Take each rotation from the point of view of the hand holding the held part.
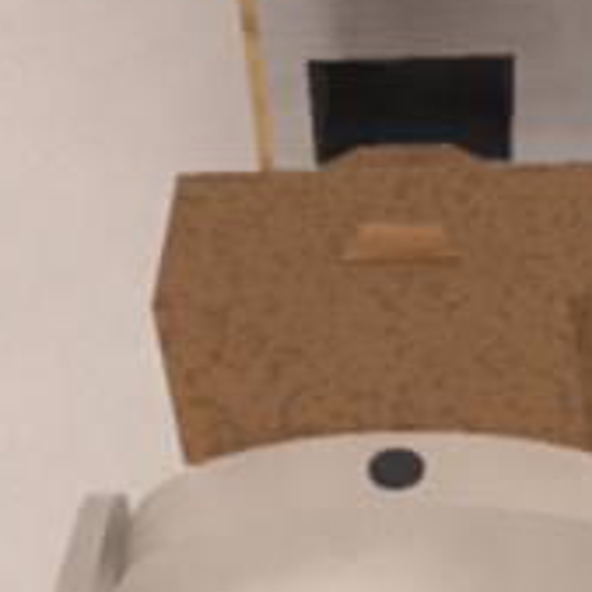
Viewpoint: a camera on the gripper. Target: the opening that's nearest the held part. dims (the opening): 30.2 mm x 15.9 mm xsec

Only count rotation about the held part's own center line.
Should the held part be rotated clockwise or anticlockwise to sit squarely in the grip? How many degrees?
Clockwise, 3°
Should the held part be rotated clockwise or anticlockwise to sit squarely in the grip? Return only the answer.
Clockwise
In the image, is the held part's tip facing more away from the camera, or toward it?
Away
